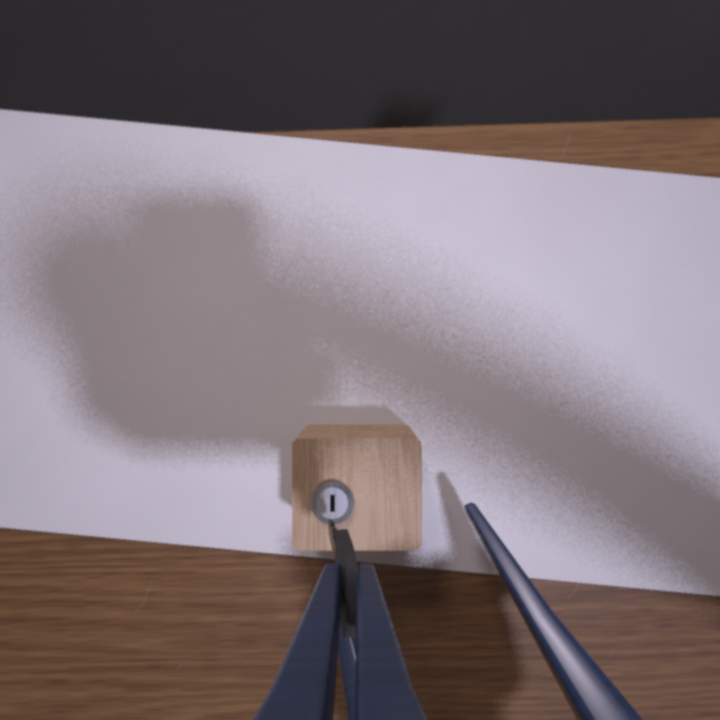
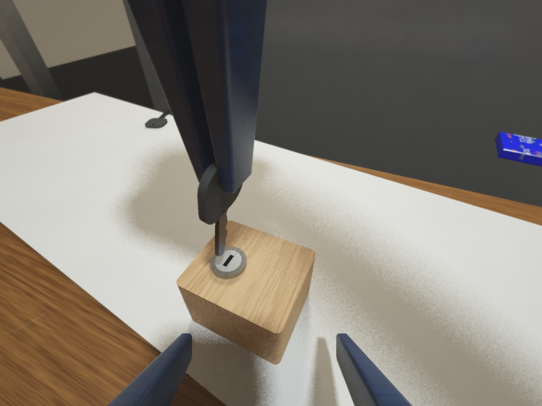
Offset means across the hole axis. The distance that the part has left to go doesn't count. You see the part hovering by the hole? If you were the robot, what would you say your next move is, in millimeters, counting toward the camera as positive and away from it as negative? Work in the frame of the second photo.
-2.8 mm

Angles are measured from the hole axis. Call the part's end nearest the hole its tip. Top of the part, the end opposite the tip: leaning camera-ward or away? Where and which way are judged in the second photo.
Camera-ward

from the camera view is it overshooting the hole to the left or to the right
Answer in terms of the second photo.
to the left

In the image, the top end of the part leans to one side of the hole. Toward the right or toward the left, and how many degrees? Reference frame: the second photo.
Toward the right, 7°

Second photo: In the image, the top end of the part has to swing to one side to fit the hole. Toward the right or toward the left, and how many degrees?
Toward the left, 7°

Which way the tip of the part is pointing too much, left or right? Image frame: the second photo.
It points too much to the left.
